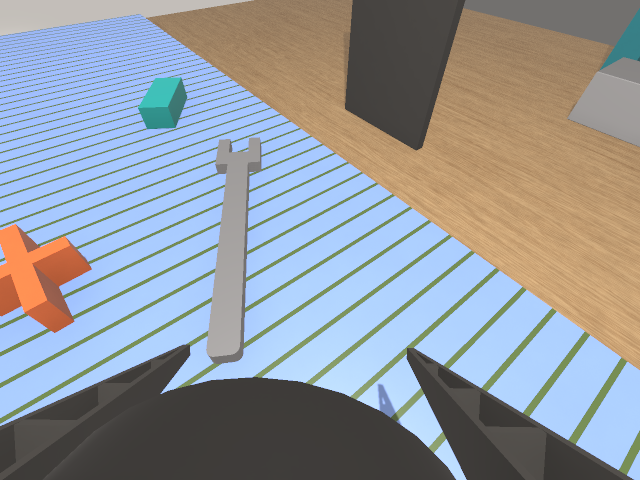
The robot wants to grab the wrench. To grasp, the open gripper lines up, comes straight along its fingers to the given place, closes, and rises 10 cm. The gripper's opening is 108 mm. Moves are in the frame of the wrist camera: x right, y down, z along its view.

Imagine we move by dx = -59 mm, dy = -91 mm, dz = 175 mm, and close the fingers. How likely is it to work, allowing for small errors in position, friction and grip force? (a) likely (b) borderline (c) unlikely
a

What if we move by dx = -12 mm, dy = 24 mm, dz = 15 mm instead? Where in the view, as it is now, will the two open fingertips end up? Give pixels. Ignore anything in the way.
(180, 383) and (378, 386)

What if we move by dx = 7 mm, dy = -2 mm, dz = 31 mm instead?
(223, 327) and (404, 330)

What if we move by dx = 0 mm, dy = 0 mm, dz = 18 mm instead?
(203, 338) and (397, 341)

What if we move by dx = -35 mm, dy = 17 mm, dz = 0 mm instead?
(119, 384) and (336, 387)
